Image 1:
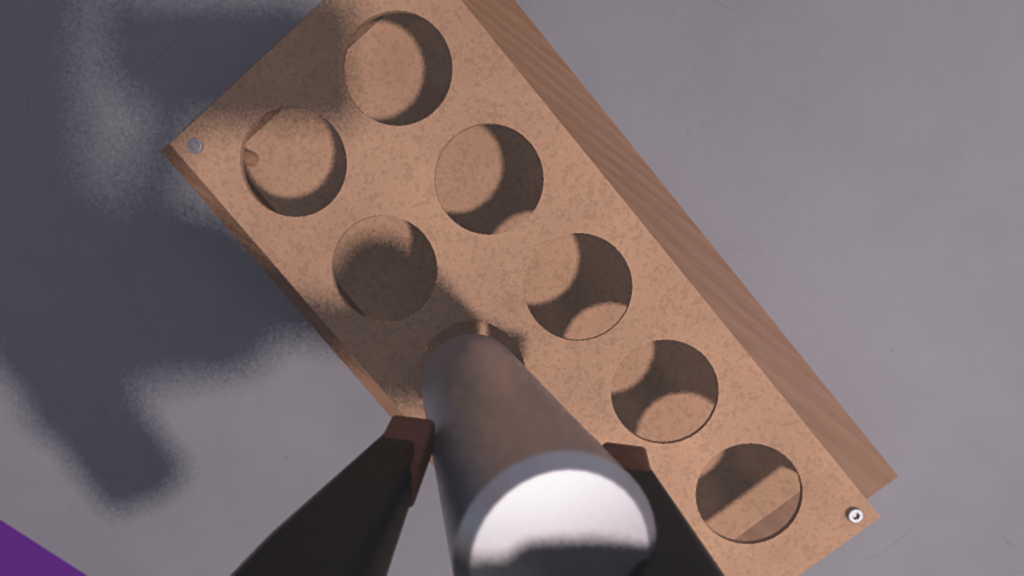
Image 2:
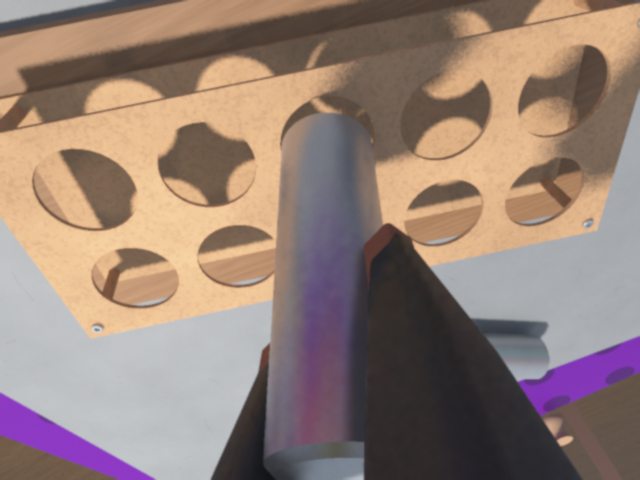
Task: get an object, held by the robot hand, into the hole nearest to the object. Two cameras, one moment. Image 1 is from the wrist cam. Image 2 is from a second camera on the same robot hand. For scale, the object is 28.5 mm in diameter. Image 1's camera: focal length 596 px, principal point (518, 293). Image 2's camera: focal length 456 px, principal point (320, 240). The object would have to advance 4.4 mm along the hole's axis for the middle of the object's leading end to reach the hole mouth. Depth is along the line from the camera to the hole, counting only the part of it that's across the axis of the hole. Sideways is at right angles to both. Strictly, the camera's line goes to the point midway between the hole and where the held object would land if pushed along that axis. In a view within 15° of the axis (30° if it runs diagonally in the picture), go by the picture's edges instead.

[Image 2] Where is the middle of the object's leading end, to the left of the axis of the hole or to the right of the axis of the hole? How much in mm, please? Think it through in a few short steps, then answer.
Tip at (326, 146), hole at (327, 142)
Gap along the axis ≈ 4.4 mm
Pushed straight in, it lands at (324, 140)
Its miss has a component of 2.5 px left
Scale that way ≈ 3.08 px/mm
Offset = 2.5 / 3.08 = 0.8 mm
Answer: 0.8 mm left
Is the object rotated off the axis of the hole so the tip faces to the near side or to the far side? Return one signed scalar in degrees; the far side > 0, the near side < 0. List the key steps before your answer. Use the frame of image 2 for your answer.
Tip at (326, 146)
50 mm back along its center line: (331, 276)
If it were straight, that would be at (360, 244)
The difference has a component of 25.1 px to the far side
At about 3.08 px/mm, that's 25.1 / 3.08 = 8.1 mm
Its tail end leans asin(8.1 / 50) = 9° that way, so its tip points to the near side
Answer: -9
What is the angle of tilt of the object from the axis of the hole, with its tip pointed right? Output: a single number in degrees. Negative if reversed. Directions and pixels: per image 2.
11
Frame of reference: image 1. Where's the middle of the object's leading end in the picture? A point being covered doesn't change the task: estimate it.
(470, 381)
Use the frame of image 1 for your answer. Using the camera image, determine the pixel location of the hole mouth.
(472, 373)
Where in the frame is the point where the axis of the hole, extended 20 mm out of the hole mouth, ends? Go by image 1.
(463, 391)
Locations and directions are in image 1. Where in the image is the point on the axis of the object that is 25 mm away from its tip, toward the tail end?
(483, 406)
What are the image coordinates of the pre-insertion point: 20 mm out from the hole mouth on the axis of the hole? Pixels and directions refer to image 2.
(338, 173)
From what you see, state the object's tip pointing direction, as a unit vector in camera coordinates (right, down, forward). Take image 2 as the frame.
[-0.02, -0.77, 0.64]
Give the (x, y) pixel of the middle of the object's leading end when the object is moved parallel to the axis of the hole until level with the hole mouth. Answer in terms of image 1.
(472, 377)
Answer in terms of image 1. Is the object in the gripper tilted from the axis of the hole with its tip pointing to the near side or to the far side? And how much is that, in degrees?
6 degrees to the far side
